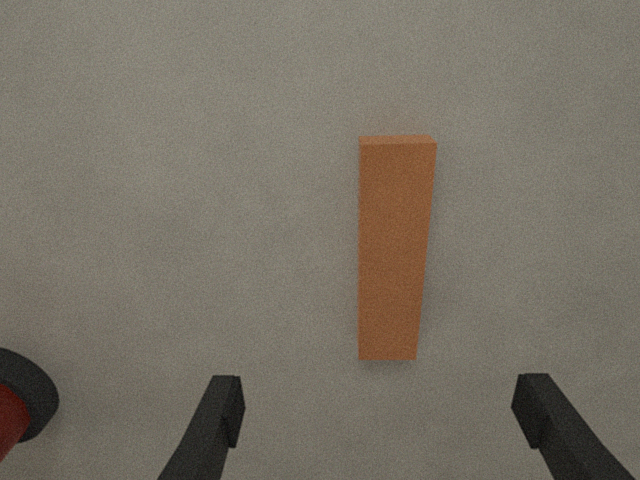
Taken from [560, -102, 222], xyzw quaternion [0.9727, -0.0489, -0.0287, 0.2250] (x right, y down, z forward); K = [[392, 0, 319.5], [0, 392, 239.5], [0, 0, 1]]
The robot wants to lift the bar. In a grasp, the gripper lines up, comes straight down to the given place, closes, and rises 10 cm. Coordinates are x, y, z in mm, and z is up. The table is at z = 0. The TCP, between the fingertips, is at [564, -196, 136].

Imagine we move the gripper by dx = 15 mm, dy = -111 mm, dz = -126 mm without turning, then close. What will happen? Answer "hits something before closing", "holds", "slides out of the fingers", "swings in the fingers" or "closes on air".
closes on air

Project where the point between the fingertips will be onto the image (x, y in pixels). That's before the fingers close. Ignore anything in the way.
[387, 363]
